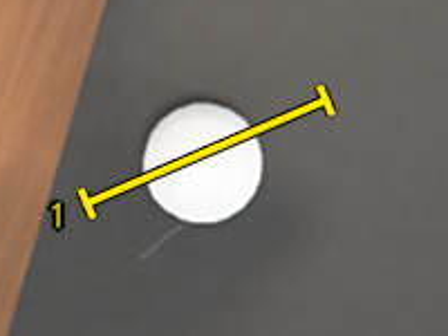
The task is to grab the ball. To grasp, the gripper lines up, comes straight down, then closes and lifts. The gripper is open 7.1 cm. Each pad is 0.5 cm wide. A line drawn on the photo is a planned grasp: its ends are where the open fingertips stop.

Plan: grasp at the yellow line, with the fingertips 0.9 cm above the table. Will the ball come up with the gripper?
Yes
